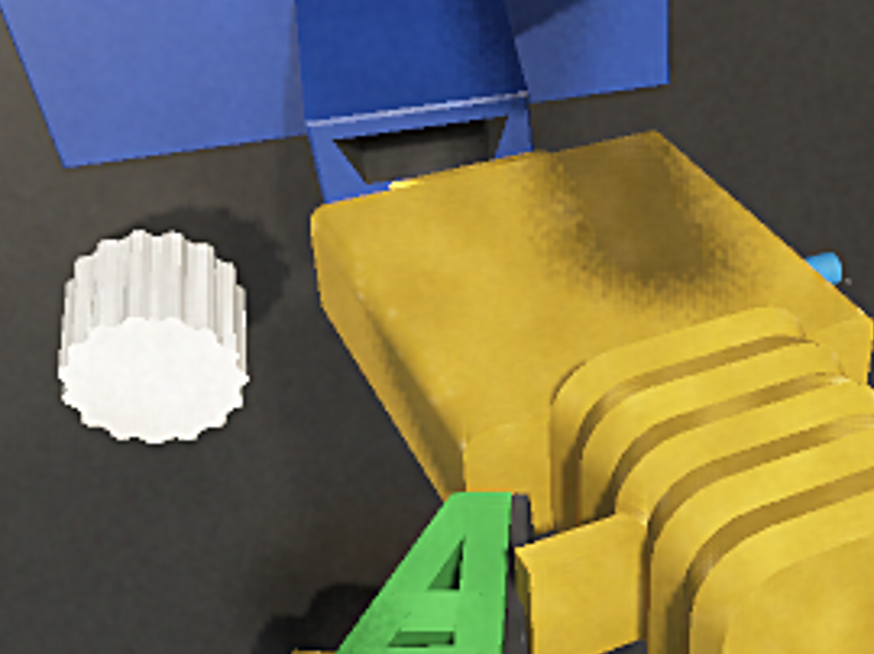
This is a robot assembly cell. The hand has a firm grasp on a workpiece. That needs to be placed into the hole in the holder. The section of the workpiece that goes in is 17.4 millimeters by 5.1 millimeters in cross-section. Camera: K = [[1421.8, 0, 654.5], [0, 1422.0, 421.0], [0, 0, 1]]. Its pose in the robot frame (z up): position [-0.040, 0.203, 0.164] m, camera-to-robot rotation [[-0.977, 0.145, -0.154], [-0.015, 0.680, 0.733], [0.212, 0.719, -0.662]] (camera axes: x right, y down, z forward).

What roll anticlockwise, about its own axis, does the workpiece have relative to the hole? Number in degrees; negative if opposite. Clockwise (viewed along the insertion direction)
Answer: -5
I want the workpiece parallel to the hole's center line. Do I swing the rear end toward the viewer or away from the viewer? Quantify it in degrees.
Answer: Away, 7°
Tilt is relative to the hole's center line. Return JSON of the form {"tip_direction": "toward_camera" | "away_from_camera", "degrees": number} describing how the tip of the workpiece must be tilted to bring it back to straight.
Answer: {"tip_direction": "toward_camera", "degrees": 7}
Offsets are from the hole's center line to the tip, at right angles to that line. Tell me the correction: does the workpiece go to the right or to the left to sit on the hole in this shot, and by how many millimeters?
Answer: To the left, 4 millimeters
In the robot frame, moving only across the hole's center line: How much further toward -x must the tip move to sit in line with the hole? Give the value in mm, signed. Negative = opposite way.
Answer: -4
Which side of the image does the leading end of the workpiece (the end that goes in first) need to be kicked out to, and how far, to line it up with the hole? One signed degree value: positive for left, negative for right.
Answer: -16°
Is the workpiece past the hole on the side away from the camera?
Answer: No
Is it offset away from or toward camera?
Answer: Toward
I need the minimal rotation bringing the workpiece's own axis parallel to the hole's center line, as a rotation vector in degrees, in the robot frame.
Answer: [-8, 16, 0]
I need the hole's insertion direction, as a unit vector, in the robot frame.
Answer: [0.00, 0.00, -1.00]
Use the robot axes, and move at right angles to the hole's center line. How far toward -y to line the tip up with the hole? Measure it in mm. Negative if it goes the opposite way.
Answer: -4
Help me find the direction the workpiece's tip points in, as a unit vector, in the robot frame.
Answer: [0.28, 0.13, -0.95]
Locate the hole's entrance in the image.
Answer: (425, 151)
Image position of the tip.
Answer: (468, 186)
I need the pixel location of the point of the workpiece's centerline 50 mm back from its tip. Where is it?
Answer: (704, 459)
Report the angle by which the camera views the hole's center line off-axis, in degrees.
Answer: 36°
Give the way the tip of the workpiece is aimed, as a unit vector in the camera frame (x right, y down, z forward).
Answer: [-0.47, -0.56, 0.68]
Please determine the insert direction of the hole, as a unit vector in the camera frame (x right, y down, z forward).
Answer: [-0.21, -0.72, 0.66]
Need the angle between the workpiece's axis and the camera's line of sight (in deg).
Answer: 35°
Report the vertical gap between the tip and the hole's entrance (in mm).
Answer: 12 mm
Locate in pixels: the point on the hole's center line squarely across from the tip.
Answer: (437, 220)
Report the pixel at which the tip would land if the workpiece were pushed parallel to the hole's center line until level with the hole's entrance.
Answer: (454, 118)
